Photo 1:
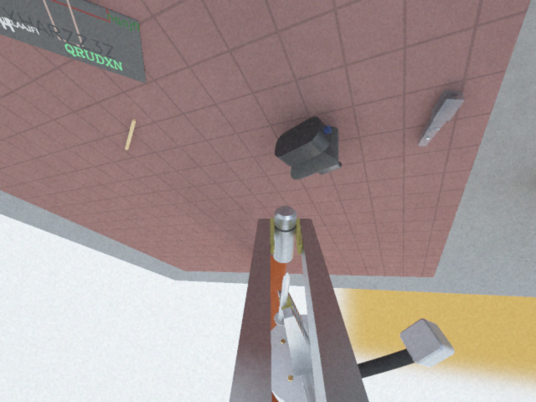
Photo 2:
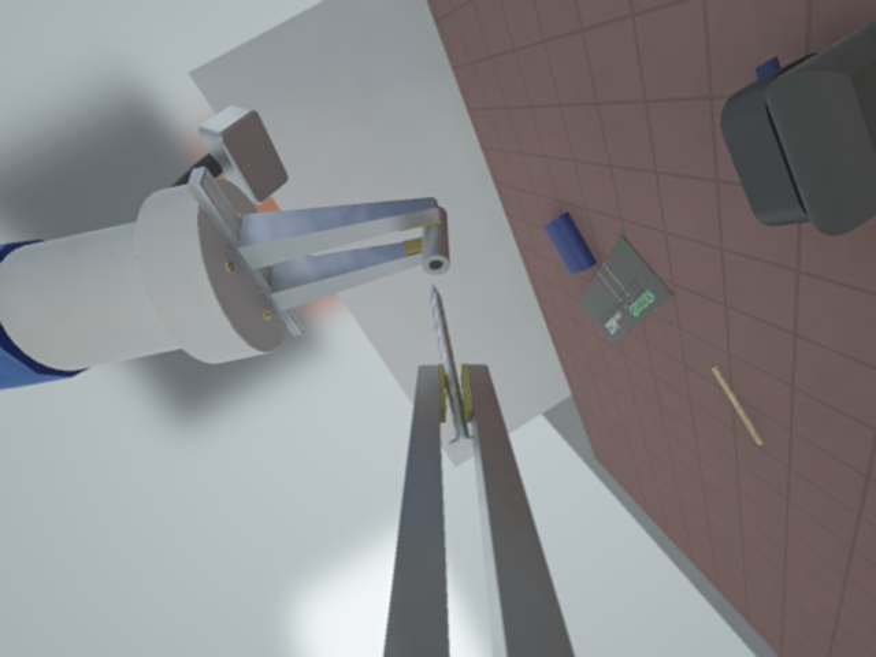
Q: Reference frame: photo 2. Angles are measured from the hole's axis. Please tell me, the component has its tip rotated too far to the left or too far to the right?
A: Too far to the left.
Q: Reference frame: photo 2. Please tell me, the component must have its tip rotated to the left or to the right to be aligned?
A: To the right.
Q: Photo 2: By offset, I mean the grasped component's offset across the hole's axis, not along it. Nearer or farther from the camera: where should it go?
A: farther
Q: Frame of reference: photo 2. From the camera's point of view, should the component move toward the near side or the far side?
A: Toward the far side.
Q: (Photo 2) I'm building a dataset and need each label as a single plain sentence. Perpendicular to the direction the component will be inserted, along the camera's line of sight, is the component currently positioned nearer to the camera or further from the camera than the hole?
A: It is positioned nearer to the camera.
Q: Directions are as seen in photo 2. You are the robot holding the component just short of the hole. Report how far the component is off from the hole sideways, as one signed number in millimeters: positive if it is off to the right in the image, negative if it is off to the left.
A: -1.7 mm
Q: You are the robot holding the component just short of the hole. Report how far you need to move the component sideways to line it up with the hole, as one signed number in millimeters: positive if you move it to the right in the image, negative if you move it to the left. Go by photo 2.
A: +1.7 mm
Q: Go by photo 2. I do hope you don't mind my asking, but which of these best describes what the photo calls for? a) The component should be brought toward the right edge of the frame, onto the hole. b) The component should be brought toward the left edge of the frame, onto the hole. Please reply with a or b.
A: a
